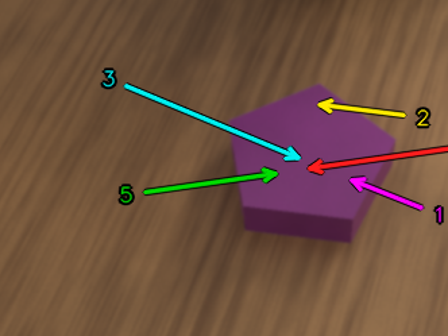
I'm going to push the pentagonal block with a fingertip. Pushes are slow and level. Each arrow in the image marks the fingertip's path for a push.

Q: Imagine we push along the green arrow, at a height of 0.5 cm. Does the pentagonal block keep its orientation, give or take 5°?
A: Yes
